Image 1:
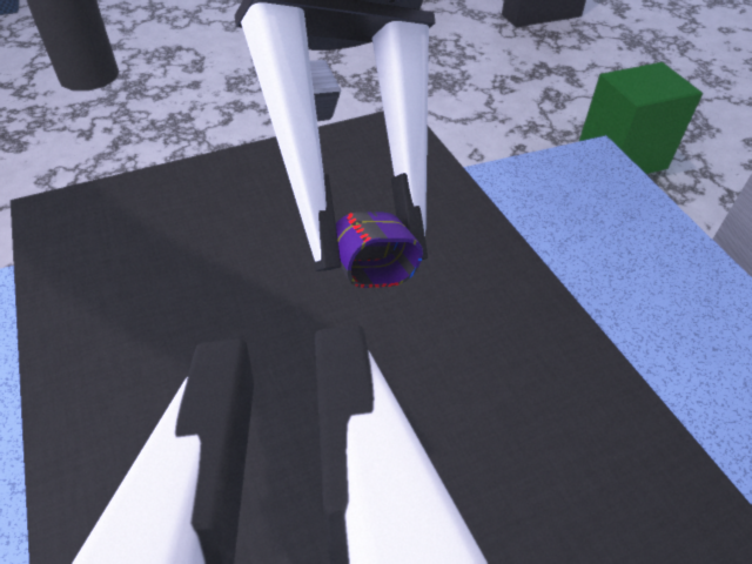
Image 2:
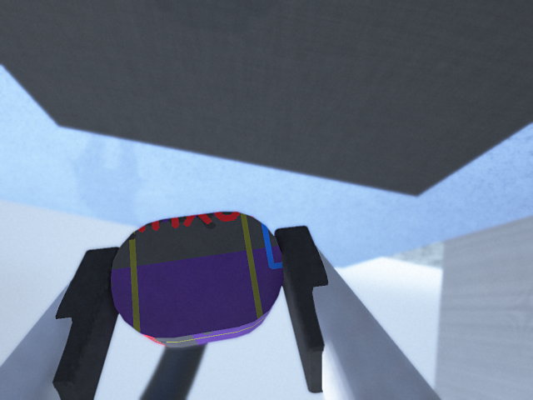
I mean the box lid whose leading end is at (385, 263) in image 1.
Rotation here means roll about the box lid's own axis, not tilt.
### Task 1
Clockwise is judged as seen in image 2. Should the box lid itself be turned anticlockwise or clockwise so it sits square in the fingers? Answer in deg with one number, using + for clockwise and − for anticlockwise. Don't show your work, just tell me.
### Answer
2.5
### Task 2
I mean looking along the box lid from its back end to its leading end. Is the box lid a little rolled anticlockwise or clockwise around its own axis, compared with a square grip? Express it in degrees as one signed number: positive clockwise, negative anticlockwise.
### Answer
-2.5
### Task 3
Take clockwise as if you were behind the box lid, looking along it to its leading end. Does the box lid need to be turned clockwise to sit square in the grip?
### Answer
yes
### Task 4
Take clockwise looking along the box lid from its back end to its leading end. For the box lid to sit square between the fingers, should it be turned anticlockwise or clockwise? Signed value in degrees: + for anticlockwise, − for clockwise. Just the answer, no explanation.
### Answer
-2.5
